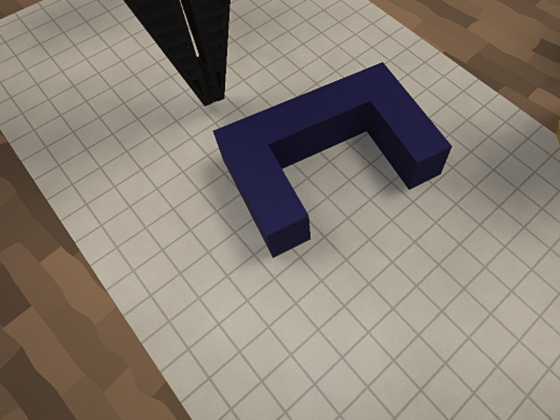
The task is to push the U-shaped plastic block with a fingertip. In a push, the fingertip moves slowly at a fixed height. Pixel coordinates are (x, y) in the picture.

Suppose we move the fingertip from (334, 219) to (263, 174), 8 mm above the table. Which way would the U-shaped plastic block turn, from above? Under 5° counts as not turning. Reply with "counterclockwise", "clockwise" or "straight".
clockwise
